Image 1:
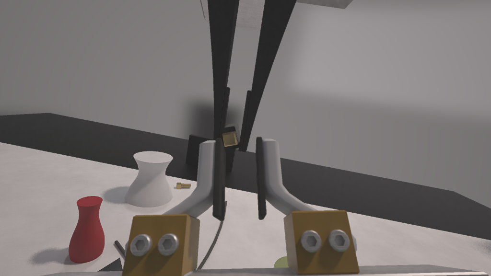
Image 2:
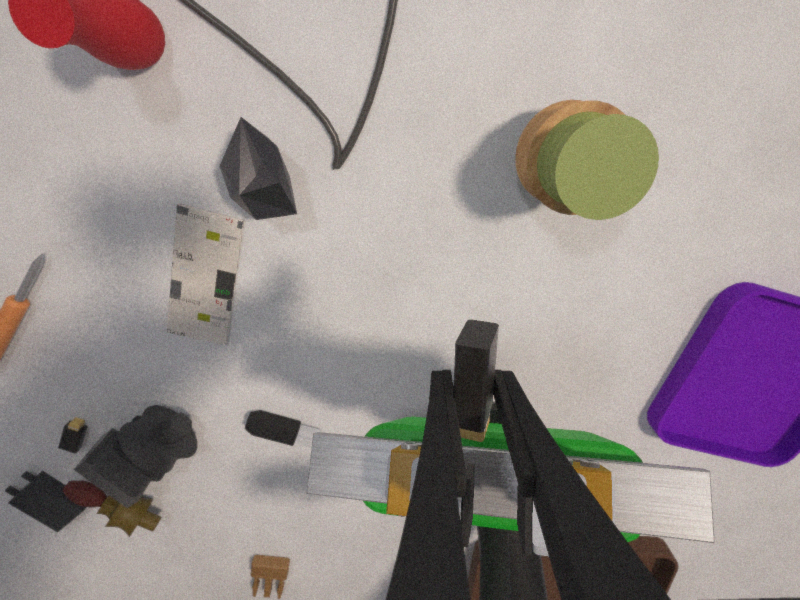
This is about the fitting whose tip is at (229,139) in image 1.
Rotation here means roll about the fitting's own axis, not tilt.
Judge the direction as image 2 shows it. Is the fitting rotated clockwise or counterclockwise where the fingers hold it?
clockwise
